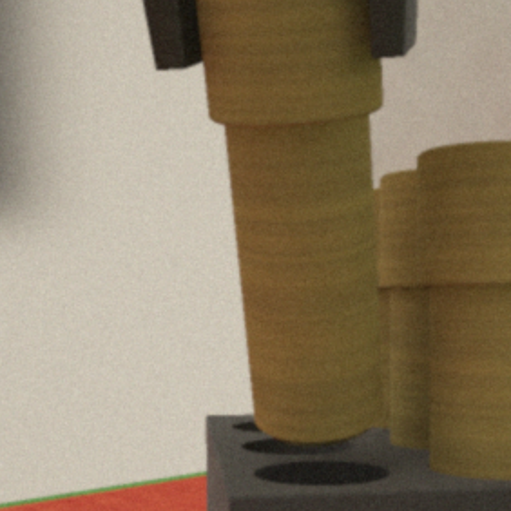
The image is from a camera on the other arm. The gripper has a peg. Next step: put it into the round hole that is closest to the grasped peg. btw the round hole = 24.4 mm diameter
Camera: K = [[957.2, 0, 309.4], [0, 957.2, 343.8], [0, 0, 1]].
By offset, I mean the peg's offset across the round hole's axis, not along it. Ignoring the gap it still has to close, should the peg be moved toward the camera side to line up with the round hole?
Yes
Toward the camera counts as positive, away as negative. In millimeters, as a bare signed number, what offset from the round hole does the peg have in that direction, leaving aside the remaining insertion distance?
-8.4
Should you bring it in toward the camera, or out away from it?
In toward the camera
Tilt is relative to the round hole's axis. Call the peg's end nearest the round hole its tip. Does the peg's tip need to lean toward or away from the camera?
It needs to lean toward the camera.
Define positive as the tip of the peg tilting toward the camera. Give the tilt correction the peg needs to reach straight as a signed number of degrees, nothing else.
19
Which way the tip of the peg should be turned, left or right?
It should be turned to the left.
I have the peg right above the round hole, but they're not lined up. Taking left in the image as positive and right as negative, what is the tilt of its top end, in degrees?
4°
